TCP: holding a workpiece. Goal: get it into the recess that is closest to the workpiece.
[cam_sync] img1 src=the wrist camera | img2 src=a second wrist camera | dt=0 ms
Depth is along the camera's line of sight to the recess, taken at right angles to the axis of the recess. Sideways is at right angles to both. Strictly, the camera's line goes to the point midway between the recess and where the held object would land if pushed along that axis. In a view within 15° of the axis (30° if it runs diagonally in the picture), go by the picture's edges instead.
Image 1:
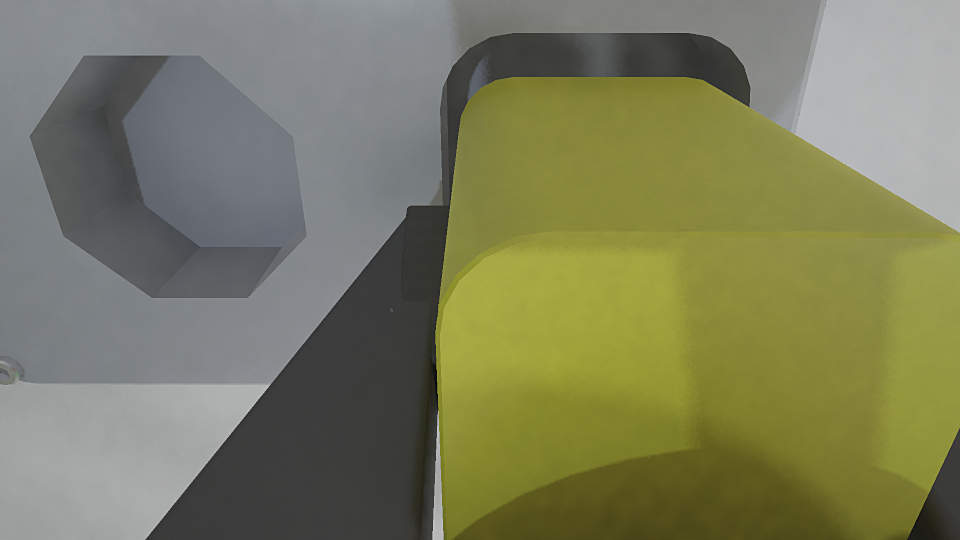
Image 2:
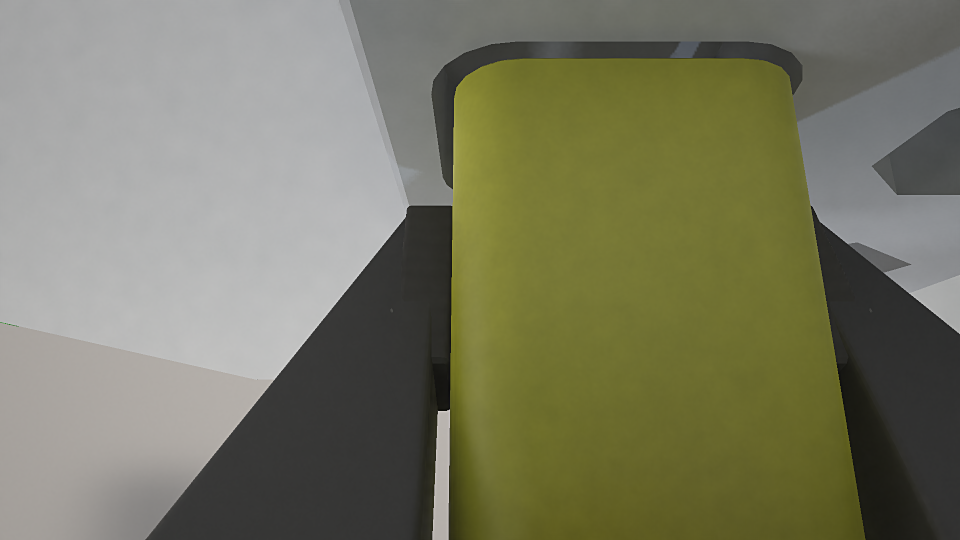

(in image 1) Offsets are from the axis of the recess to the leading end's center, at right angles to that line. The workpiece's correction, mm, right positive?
1.4 mm
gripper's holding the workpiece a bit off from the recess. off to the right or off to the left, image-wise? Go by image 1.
to the left
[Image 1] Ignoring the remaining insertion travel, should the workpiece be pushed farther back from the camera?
No.
